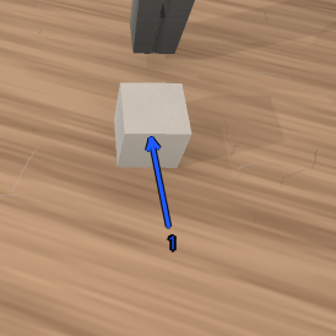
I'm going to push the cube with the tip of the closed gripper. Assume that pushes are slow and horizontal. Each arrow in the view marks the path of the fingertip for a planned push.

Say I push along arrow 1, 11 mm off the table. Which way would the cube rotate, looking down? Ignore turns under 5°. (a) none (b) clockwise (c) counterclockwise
a
